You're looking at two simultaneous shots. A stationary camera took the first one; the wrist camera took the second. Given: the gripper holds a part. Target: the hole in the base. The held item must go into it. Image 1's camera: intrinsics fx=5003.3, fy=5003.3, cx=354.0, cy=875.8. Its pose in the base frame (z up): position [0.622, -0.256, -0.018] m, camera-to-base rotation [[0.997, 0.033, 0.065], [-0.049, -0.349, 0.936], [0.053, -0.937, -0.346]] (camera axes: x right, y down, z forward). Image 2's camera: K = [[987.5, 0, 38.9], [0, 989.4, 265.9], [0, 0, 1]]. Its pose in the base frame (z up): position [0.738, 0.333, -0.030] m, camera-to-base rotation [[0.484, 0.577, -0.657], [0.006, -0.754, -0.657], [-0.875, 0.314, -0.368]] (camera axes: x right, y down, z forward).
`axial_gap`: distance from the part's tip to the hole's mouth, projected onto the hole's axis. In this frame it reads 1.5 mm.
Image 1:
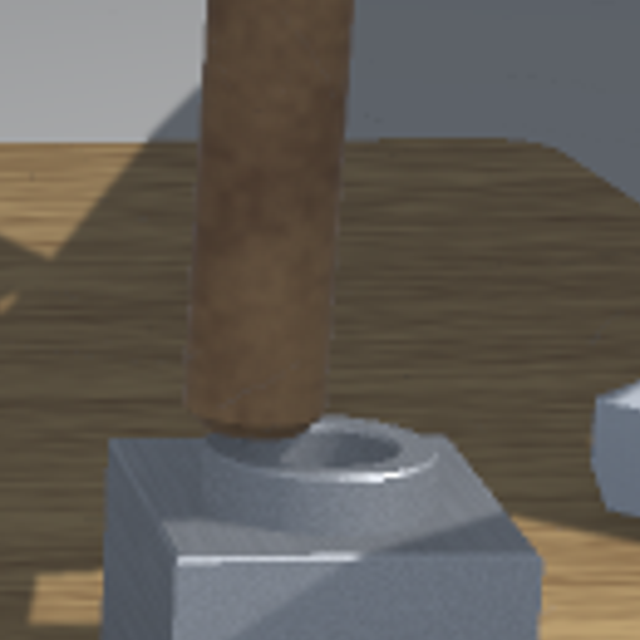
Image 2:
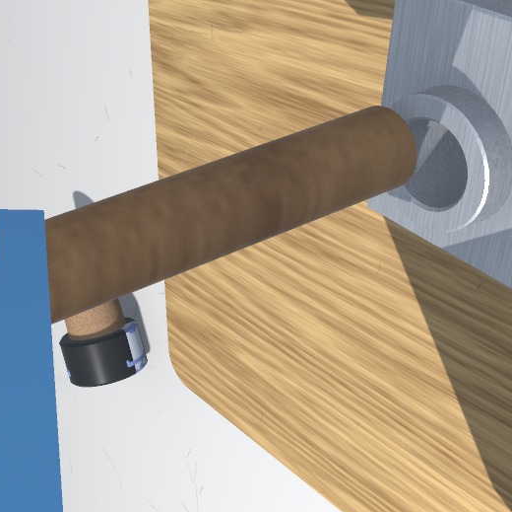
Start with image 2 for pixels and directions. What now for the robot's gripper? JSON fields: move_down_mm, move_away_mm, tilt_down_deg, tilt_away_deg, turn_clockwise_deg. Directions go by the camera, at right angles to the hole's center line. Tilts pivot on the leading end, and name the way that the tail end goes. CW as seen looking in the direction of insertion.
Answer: {"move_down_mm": 5.4, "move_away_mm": -4.5, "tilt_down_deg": 0, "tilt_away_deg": 1, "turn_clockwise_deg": 0}
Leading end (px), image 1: (252, 426)
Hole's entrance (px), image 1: (321, 444)
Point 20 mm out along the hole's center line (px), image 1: (331, 252)
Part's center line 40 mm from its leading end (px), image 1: (278, 35)
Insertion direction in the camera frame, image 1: [-0.05, 0.94, 0.35]
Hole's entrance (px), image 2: (427, 164)
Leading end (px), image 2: (391, 144)
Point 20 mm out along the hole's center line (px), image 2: (336, 199)
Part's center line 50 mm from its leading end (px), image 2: (153, 232)
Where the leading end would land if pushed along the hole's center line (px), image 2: (398, 141)
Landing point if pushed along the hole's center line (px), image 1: (252, 440)

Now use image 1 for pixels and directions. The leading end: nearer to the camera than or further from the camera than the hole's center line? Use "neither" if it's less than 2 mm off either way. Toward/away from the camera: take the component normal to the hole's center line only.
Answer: neither

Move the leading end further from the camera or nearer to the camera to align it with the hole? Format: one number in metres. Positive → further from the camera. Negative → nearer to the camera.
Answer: -0.0001
